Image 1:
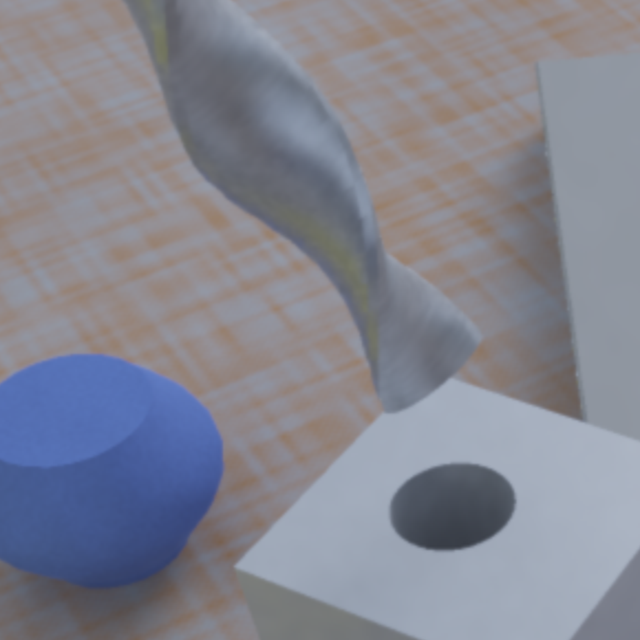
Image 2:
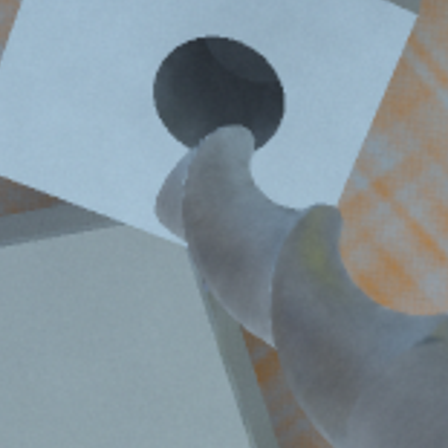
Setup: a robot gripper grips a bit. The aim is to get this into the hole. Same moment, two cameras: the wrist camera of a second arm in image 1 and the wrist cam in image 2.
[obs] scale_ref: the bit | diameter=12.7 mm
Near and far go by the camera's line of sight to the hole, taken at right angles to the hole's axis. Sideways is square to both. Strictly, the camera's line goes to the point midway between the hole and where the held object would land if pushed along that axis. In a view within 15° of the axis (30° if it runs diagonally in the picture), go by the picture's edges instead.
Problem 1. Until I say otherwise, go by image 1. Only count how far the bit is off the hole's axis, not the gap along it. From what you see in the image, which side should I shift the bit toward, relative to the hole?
The left
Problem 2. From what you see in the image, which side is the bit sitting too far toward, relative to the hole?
The right
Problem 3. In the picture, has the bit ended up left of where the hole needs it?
No
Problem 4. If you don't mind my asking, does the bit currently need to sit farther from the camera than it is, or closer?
closer
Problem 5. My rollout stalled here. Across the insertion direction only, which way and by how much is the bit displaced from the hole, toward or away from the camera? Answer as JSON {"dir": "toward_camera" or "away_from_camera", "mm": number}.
{"dir": "away_from_camera", "mm": 4.0}
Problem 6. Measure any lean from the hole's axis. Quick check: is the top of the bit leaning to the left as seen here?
Yes.
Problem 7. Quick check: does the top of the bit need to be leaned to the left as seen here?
No.
